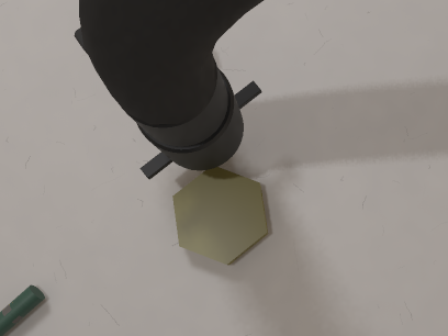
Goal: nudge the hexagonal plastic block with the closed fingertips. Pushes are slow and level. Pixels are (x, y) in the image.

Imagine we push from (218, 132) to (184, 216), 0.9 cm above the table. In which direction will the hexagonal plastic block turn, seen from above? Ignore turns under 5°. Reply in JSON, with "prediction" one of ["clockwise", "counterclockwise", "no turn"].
{"prediction": "counterclockwise"}
